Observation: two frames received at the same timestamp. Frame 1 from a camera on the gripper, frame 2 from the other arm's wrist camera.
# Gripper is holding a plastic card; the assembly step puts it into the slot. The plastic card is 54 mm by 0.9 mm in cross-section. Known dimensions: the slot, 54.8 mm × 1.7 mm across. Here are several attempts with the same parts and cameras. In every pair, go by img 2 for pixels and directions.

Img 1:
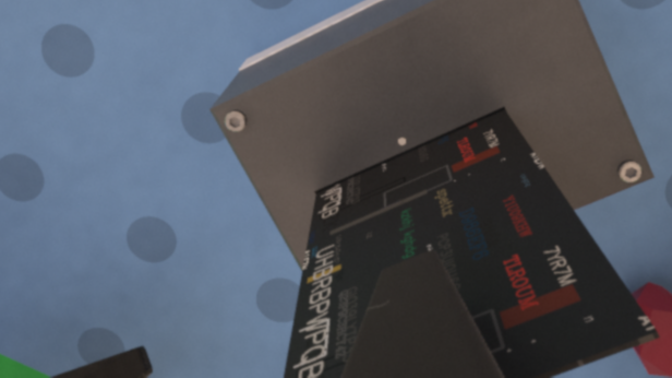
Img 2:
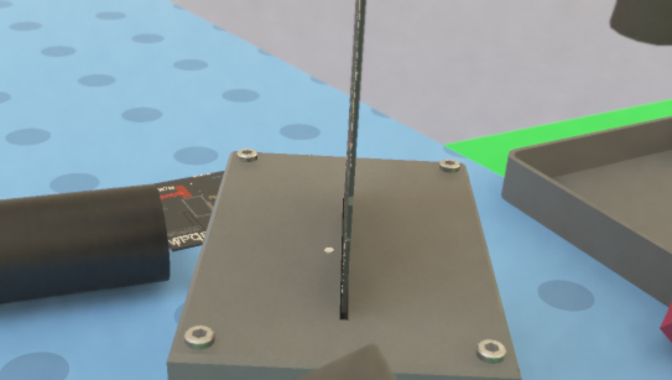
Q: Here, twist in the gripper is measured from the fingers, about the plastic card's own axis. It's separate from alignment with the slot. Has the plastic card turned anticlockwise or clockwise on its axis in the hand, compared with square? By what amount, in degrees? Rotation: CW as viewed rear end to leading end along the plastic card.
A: 0.0 degrees
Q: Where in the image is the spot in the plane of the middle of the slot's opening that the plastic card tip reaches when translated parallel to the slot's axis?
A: (344, 251)
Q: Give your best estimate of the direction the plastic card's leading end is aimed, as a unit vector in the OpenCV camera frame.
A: [-0.05, 0.83, 0.55]
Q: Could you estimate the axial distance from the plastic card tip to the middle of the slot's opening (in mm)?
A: 1

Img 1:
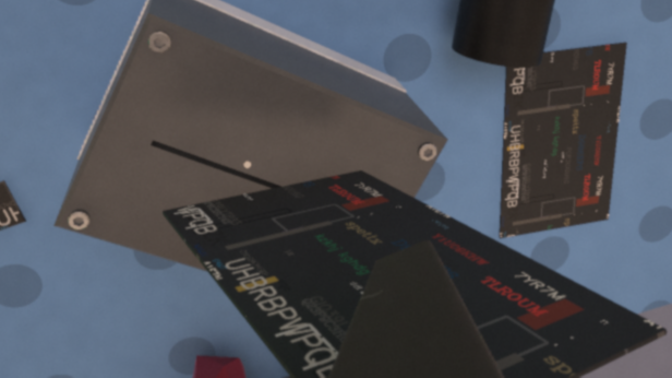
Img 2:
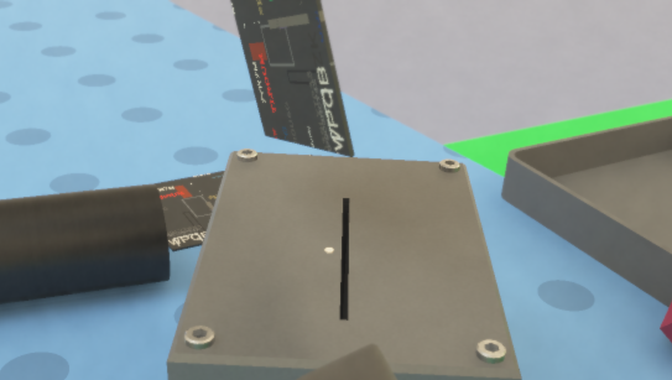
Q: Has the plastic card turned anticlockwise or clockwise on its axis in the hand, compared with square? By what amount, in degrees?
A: 30.0 degrees clockwise
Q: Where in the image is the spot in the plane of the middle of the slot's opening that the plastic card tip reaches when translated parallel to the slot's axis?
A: (301, 247)
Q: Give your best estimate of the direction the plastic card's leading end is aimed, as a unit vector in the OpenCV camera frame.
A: [0.22, 0.91, 0.34]
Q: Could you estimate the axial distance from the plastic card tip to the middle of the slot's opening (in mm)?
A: 25
